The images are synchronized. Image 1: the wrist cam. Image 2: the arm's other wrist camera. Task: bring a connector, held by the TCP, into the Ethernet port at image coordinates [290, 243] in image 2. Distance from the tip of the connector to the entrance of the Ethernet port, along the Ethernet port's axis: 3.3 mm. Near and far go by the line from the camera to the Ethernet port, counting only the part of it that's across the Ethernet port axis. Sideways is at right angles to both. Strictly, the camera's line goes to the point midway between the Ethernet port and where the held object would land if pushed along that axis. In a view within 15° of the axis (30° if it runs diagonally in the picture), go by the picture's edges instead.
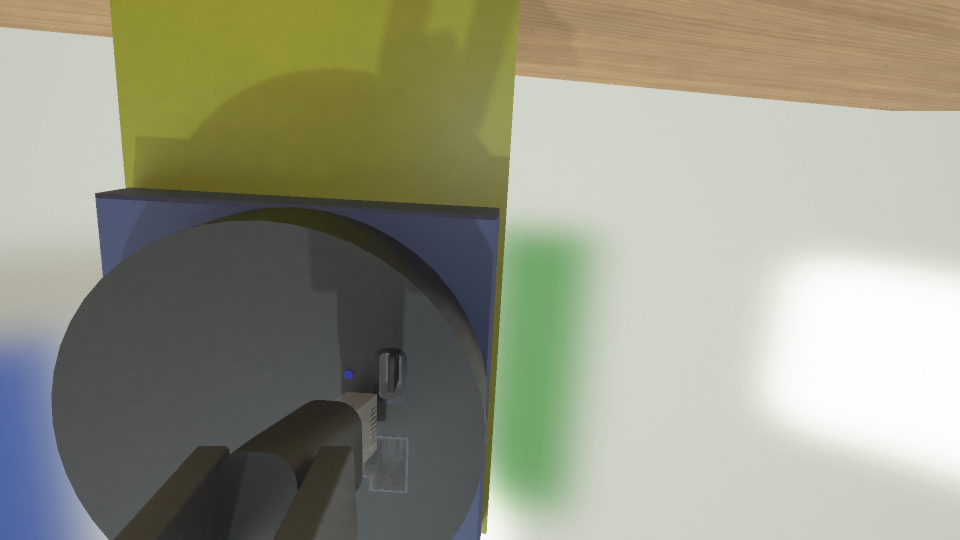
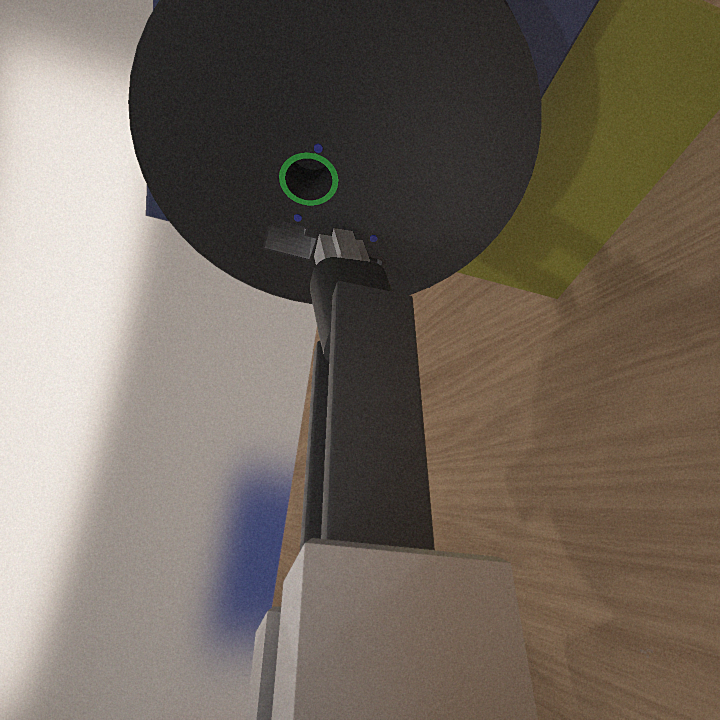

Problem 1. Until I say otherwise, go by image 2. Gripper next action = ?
Tilt the connector's rear end 9° to the left and 8° away from the viewer, pivoting on its tip. Turn it 3° clockwise, as seen from its rear end. Shift the connector 12.6 mm to the left and 2.7 mm away from the viewer. Then push it straight in.
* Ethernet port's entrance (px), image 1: [388, 464]
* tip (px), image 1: [362, 420]
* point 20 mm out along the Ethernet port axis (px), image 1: [370, 523]
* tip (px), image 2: [338, 247]
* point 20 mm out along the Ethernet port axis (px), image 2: [283, 295]
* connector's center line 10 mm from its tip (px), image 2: [344, 268]
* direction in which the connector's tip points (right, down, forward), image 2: [-0.18, -0.67, 0.72]
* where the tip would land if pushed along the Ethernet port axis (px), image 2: [338, 239]
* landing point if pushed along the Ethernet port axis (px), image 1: [365, 412]
